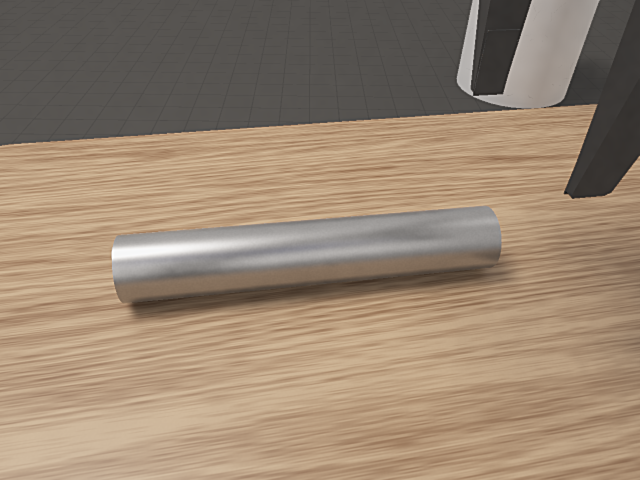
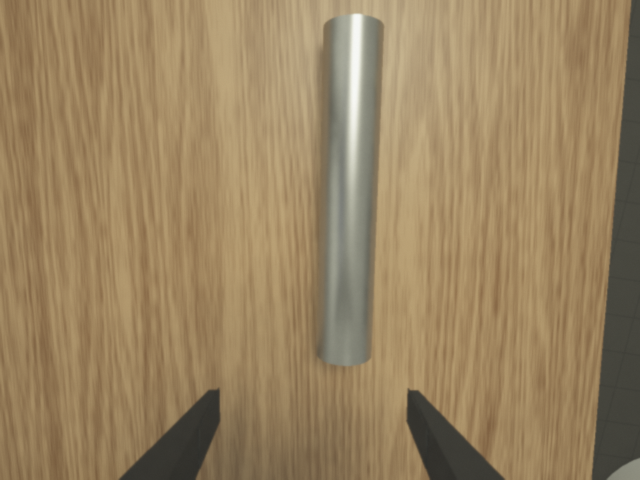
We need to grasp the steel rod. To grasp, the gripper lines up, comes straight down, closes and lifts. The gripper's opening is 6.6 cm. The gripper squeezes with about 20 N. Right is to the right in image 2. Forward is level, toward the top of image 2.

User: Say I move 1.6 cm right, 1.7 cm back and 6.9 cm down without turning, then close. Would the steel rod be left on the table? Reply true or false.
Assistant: true

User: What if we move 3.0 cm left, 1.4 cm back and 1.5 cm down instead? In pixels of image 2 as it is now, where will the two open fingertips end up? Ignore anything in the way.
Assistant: (153, 418) and (321, 418)

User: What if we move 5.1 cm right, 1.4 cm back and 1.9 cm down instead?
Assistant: (357, 410) and (519, 410)

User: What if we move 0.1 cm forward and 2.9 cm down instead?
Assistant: (236, 365) and (391, 366)

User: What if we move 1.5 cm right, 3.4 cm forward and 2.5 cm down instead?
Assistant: (269, 292) and (431, 293)

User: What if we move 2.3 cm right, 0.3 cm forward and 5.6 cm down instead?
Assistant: (294, 337) and (428, 337)

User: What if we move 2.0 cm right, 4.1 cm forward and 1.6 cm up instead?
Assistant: (271, 302) and (489, 303)

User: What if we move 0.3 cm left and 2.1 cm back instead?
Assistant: (213, 458) and (396, 458)
